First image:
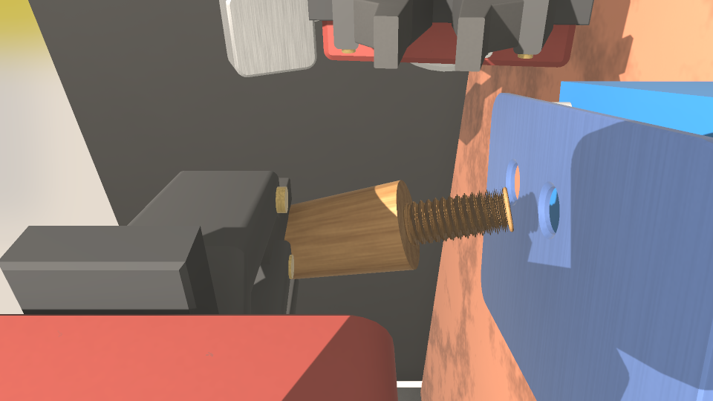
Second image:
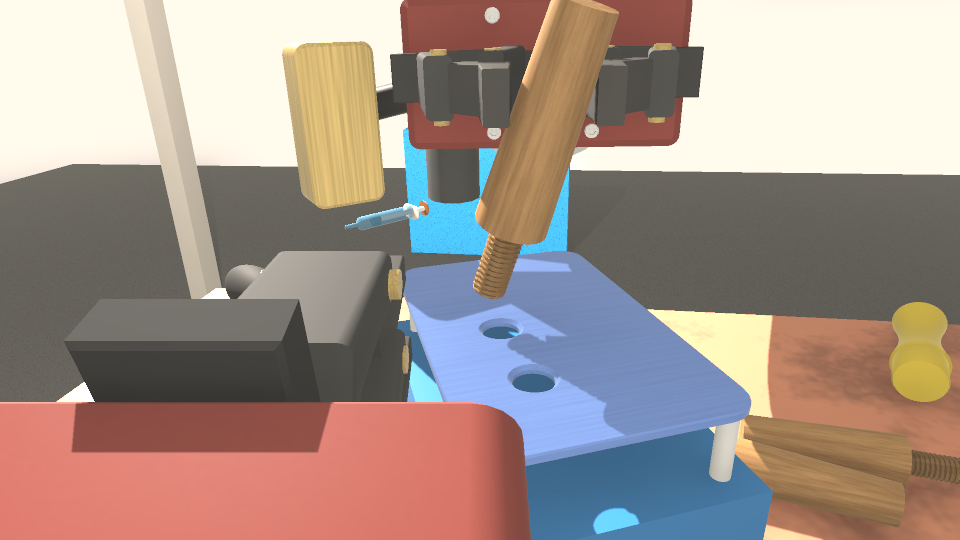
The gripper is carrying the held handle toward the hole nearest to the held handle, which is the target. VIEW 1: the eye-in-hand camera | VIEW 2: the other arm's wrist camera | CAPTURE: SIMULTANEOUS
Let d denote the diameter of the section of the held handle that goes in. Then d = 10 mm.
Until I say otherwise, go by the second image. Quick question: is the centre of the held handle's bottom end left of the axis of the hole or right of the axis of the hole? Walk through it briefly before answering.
Tip at (488, 289), hole at (500, 328)
Gap along the axis ≈ 10.1 mm
Pushed straight in, it lands at (489, 320)
Its miss has a component of 11.6 px left
Scale that way ≈ 3.44 px/mm
Offset = 11.6 / 3.44 = 3.4 mm
=> Left
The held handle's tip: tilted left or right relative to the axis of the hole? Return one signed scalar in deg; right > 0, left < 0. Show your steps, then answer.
Tip at (488, 289)
50 mm back along its center line: (544, 126)
If it were straight, that would be at (484, 111)
The difference has a component of 58.1 px right
At about 3.99 px/mm, that's 58.1 / 3.99 = 14.6 mm
Its rear end leans asin(14.6 / 50) = 17° that way, so its tip points left
=> -17
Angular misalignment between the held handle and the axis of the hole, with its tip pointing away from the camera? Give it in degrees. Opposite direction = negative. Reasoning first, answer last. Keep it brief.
If it were straight, the held handle would be seen about 66° from end-on
It's seen about 57° from end-on
Its rear end leans 66 - 57 = 9° closer to the camera, so its tip points farther from the camera
=> 9
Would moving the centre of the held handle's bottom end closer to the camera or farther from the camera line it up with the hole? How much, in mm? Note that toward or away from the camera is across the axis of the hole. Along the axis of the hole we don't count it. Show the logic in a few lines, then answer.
The second image: tip at (488, 289), hole at (500, 328)
The first image: tip at (510, 209), hole at (548, 210)
Let g be the gap along the axis, d the offset away from the second image's camera, and s the offset to the right in the second image
s ≈ -3.4 mm
In the second image it looks 11.2 mm out along the axis: 0.89 g + 0.47 d + 0.01 s = 11.2
In the first image it looks 7.5 mm out along the axis: 0.94 g - 0.29 d + 0.19 s = 7.5
Solving: g = 10.1 mm, d = 4.7 mm
=> Closer, 4.7 mm
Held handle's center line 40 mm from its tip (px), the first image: (333, 235)
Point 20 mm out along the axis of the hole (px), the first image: (458, 210)
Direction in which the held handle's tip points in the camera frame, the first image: [0.94, -0.16, -0.30]
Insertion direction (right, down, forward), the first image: [1.00, 0.00, 0.00]
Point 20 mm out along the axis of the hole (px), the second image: (500, 263)
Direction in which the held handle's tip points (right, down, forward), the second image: [-0.26, 0.81, 0.52]
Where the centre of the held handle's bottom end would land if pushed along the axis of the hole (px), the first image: (558, 209)
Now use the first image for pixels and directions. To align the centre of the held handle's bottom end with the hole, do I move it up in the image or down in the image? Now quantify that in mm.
Down, 0.3 mm
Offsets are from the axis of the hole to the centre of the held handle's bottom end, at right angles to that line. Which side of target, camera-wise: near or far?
Near.
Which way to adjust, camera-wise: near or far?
Far.
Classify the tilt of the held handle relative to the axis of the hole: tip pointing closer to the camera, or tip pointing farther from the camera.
Closer
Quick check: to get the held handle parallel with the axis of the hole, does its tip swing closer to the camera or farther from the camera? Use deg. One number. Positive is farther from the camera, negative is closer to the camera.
18
